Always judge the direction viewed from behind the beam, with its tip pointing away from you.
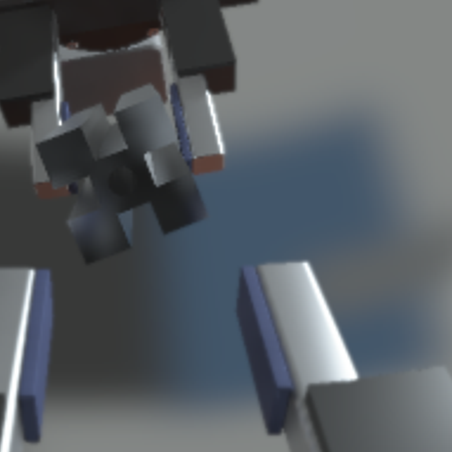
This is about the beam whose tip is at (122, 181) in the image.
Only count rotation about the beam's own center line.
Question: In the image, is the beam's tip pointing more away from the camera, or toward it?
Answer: toward
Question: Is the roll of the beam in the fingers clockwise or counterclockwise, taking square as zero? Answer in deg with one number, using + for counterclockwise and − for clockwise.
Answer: -13
